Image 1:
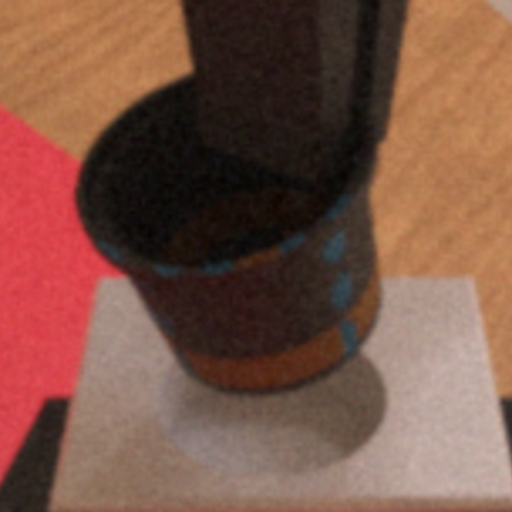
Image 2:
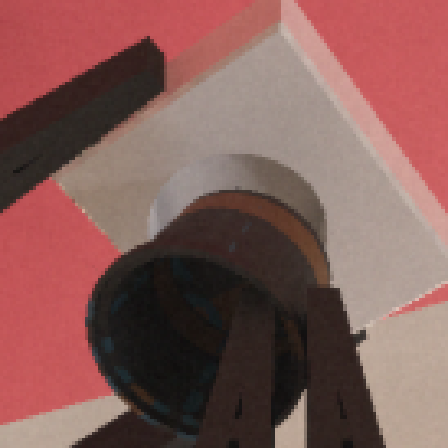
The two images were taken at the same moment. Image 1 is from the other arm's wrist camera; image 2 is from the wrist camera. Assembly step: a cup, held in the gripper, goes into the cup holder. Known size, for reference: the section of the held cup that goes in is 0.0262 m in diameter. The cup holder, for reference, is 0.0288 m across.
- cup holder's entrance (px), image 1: (271, 394)
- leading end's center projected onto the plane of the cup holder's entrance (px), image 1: (273, 382)
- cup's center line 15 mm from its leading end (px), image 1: (241, 217)
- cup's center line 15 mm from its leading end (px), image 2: (214, 318)
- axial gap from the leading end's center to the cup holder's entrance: 0.012 m
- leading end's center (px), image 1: (272, 307)
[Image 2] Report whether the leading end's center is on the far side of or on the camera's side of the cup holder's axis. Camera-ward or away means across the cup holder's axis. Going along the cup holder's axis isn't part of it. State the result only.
camera's side
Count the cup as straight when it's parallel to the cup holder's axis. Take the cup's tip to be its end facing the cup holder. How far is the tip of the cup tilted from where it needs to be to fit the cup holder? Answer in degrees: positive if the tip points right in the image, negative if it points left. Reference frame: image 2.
+17°
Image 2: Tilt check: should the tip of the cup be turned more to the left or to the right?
left
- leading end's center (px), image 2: (247, 267)
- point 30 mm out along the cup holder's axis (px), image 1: (268, 182)
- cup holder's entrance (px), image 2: (238, 232)
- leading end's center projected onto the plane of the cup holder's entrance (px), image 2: (250, 227)
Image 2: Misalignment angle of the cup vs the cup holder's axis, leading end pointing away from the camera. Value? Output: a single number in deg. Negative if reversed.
2
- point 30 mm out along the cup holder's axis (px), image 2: (229, 347)
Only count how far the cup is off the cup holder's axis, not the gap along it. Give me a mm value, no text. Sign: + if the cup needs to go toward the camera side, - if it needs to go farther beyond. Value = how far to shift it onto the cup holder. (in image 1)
2
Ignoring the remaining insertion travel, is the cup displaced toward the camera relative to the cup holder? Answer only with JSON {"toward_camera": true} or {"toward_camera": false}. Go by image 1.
{"toward_camera": false}
